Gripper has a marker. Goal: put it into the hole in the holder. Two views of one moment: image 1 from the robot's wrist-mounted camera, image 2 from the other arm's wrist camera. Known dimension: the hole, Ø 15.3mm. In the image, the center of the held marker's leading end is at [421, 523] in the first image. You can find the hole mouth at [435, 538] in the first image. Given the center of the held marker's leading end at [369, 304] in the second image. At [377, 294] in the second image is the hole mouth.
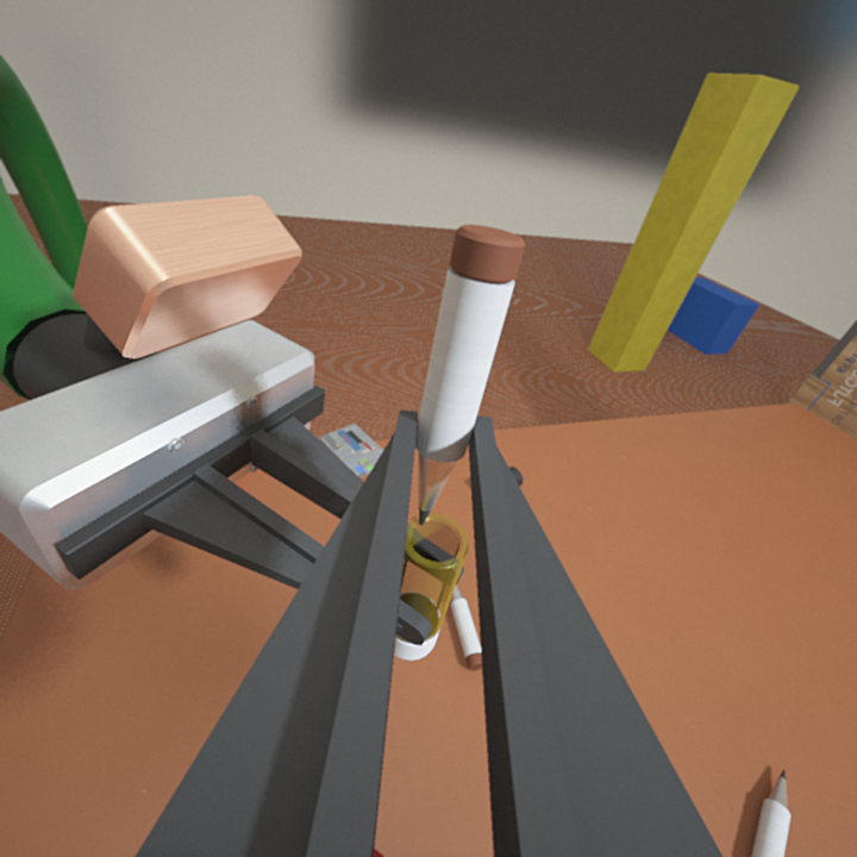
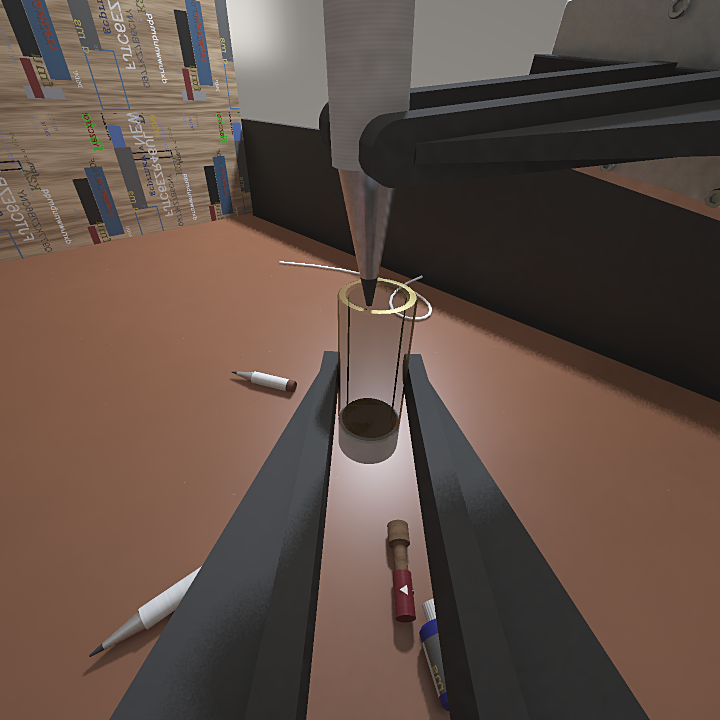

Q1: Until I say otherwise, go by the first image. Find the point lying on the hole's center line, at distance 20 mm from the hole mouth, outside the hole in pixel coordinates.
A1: [447, 493]
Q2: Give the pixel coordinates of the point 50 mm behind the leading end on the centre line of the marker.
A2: [454, 385]
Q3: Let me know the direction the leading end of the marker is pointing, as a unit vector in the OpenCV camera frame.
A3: [-0.16, 0.81, 0.56]
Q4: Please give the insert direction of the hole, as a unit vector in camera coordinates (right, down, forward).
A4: [-0.15, 0.78, 0.60]
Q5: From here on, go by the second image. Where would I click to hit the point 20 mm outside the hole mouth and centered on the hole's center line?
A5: [383, 214]
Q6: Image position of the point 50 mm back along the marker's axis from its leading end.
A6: [368, 31]
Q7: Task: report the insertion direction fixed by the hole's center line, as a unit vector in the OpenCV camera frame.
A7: [-0.02, 0.80, 0.60]
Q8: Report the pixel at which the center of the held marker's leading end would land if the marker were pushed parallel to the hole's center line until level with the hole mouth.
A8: [369, 305]
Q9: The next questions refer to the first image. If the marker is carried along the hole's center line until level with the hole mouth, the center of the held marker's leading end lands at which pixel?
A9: [421, 524]
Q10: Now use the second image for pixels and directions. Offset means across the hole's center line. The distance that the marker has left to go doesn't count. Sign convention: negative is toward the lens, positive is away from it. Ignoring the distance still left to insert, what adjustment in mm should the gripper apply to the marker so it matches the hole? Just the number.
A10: 6.3
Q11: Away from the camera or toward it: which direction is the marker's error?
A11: Toward the camera.
